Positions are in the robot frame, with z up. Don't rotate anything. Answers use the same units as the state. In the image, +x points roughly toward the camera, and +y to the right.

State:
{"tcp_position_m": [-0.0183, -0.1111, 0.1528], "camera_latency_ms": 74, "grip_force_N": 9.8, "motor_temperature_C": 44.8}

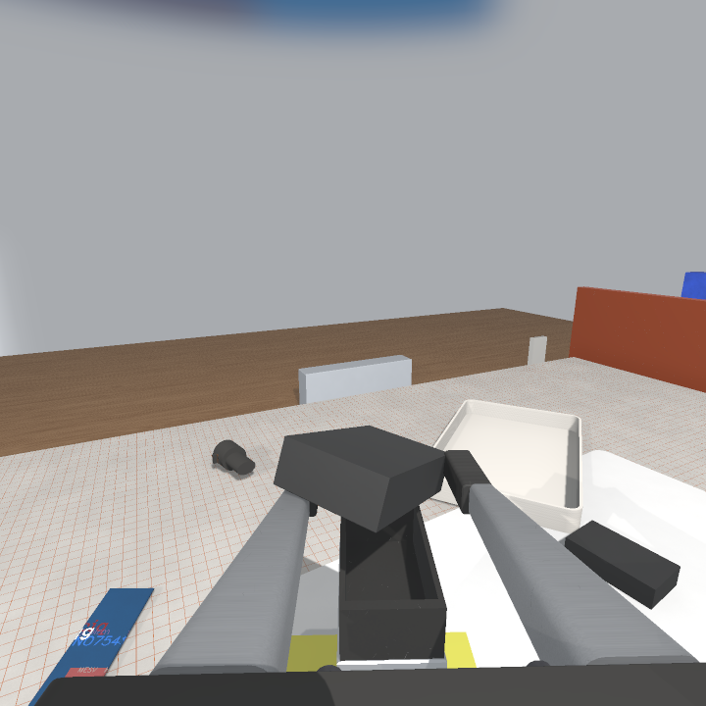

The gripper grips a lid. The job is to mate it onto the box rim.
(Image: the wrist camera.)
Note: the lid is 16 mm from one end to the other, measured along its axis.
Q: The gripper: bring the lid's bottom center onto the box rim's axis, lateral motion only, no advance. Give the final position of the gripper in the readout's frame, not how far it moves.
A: [-0.0154, -0.1043, 0.1528]
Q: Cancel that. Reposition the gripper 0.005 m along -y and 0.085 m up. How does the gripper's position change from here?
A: [0.0000, -0.0050, 0.0850]
